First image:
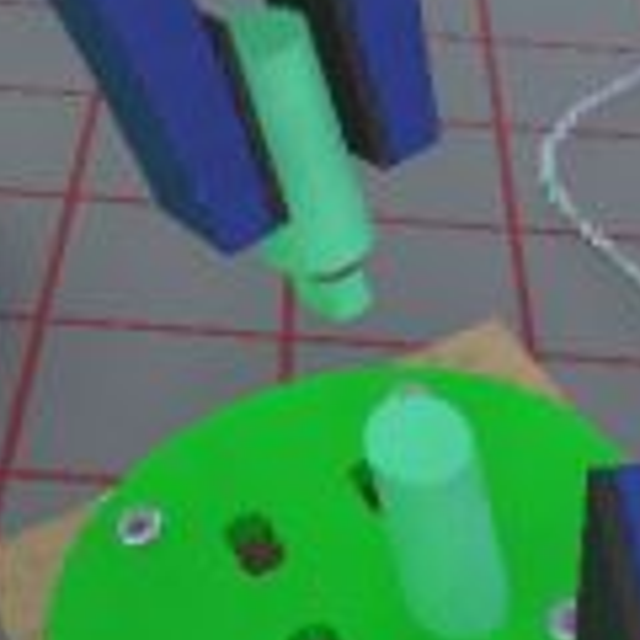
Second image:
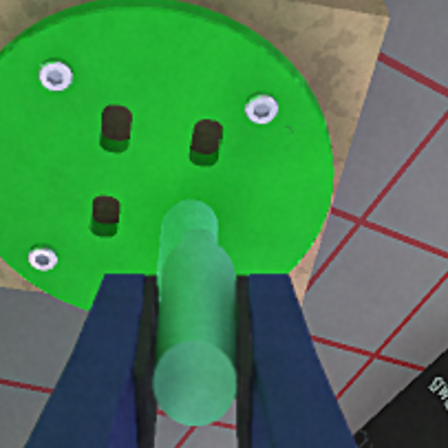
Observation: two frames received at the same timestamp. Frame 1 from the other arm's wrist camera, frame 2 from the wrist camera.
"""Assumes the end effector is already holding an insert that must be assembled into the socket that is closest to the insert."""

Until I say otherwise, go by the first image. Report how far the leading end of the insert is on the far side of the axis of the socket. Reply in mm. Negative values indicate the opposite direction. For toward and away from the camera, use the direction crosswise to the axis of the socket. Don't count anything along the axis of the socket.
-1.5

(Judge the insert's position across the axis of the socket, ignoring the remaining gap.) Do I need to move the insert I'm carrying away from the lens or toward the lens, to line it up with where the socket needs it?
I need to move it away from the lens.

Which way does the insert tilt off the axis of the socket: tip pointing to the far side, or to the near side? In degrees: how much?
7° to the near side

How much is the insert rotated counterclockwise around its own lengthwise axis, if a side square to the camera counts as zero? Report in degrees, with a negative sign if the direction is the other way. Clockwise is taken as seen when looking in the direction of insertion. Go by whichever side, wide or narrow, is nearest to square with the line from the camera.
22

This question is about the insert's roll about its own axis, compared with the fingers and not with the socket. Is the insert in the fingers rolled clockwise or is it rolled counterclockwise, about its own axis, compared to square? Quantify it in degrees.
0°

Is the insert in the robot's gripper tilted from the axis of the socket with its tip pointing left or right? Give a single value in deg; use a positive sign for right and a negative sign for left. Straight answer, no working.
2

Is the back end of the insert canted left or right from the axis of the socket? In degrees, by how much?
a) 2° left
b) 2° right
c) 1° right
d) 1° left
a

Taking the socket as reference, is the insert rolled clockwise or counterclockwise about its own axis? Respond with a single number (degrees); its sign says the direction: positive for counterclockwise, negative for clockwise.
10
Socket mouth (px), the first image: (381, 484)
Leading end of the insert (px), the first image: (334, 298)
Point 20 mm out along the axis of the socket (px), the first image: (346, 356)
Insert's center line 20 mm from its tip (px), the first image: (281, 130)
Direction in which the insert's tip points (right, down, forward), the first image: [0.26, 0.79, 0.55]
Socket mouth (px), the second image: (206, 143)
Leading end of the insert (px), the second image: (199, 254)
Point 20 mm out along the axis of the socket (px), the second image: (202, 210)
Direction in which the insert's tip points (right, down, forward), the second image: [0.00, -0.49, 0.87]
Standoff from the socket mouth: 29.3 mm
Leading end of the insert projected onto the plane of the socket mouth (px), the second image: (204, 150)
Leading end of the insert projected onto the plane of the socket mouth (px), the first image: (386, 492)
